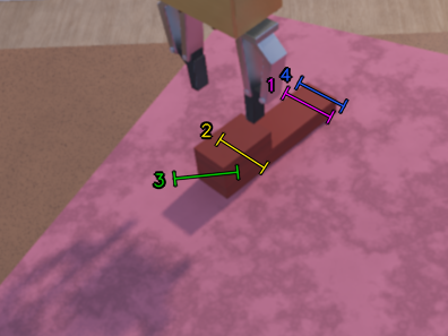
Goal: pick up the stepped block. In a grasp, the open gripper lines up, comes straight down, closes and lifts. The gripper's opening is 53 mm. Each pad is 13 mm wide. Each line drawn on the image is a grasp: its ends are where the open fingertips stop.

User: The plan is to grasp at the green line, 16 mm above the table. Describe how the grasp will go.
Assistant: A finger hits the stepped block on the way in.
